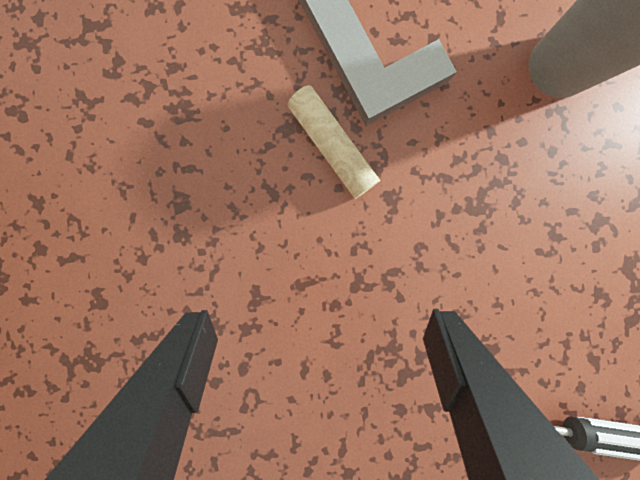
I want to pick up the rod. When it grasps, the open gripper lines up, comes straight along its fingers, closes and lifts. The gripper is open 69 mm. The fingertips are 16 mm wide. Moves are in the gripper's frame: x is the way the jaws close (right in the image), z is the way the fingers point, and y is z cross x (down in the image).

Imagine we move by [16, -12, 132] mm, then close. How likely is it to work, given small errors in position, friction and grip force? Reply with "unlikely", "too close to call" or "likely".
unlikely

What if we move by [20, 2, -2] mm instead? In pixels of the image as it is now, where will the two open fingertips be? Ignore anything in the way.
[273, 334] and [488, 333]
